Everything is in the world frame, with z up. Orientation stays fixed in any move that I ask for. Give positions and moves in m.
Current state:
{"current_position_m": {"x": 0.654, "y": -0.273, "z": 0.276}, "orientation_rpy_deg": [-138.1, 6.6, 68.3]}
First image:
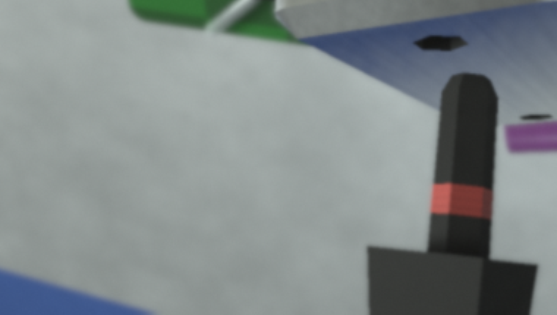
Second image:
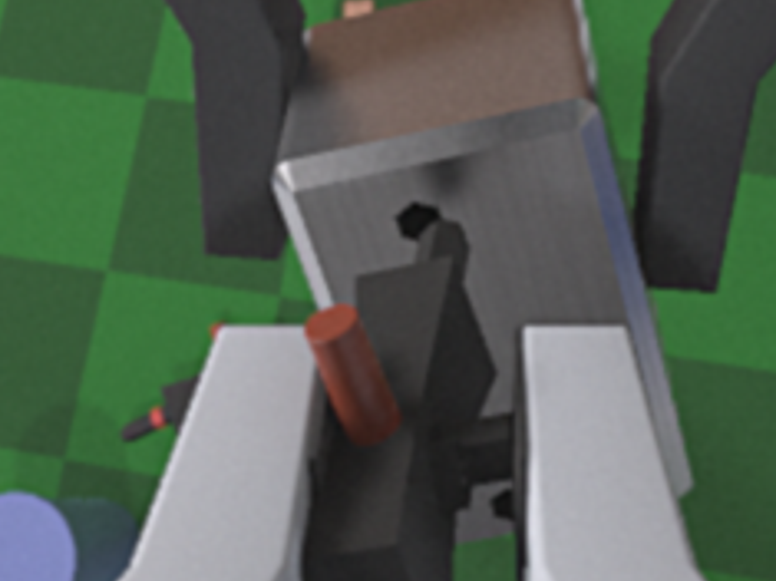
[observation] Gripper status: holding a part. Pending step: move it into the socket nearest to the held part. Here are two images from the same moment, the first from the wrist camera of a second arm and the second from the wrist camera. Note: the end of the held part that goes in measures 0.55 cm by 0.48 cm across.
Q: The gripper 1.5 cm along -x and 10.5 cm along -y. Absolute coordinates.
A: {"x": 0.639, "y": -0.378, "z": 0.276}
